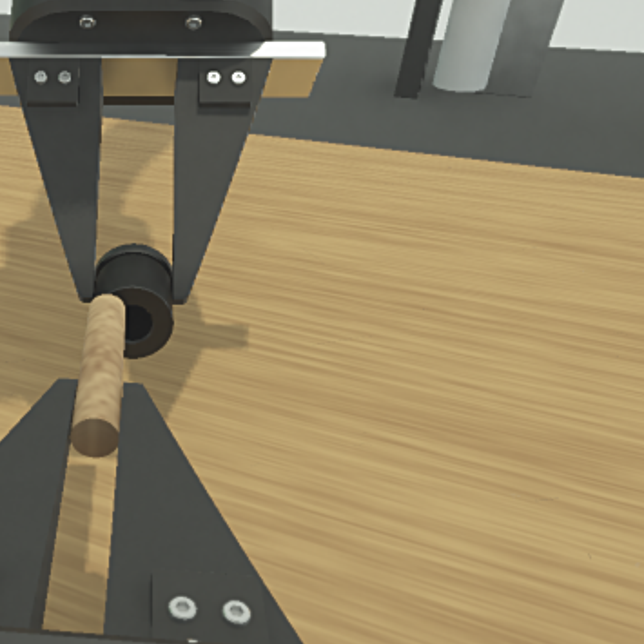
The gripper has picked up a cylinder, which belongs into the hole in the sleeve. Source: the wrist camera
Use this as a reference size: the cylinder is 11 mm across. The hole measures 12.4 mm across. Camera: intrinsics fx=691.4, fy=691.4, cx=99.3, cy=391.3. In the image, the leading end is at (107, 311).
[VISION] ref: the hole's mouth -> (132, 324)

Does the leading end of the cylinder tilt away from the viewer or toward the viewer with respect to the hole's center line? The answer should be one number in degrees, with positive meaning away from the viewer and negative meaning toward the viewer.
2

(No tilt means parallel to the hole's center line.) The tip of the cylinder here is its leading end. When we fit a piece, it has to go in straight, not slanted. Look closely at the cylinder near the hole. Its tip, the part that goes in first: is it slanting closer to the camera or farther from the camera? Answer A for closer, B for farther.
B

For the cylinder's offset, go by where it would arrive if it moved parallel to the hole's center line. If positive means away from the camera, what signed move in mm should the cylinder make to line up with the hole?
+6.0 mm

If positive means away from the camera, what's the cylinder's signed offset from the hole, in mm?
-6.0 mm

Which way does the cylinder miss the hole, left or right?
left

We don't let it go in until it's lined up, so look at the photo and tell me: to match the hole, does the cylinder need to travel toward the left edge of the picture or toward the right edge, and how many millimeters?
Toward the right edge, 7.8 mm

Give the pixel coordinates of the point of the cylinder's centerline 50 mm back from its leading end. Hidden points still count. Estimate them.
(97, 405)

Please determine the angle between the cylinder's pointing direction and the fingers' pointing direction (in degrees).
2 deg

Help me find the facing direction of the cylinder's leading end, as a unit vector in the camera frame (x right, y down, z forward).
[0.05, -0.55, 0.84]

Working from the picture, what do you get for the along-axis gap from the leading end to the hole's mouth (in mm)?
3.7 mm

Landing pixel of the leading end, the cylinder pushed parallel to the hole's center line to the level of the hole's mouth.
(107, 305)

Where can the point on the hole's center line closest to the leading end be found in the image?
(131, 330)

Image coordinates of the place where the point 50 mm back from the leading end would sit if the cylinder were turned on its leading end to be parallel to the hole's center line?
(97, 411)
